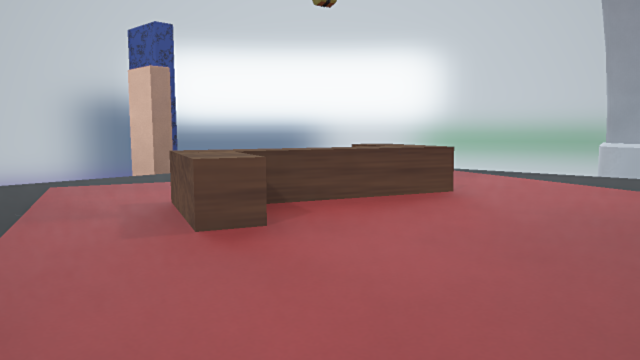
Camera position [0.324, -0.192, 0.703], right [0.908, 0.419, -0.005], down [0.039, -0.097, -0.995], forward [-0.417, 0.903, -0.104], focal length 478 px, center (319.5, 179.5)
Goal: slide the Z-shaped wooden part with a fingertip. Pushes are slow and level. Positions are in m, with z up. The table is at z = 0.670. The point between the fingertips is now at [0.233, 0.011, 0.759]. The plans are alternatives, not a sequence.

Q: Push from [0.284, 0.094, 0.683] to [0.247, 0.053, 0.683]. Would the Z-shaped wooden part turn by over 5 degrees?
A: No.

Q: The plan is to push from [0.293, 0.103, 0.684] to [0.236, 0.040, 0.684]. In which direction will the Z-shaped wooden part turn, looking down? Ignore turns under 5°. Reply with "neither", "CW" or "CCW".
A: neither
